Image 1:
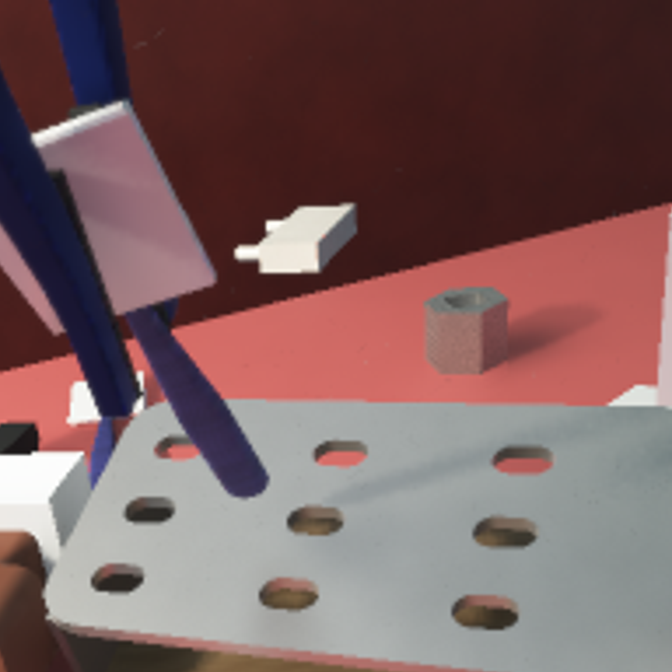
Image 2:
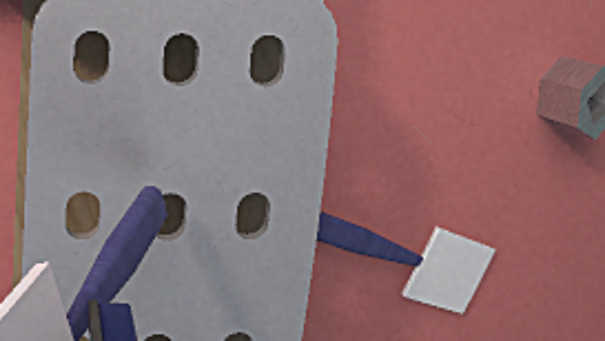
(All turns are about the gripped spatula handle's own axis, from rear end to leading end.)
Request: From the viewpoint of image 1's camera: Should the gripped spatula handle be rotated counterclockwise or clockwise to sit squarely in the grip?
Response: Clockwise
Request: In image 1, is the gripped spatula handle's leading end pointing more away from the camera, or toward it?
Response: Away
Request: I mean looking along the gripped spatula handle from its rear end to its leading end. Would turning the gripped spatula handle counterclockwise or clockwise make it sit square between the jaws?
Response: Clockwise
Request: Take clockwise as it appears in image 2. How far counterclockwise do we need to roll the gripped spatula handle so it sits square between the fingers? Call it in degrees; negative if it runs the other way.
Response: -16
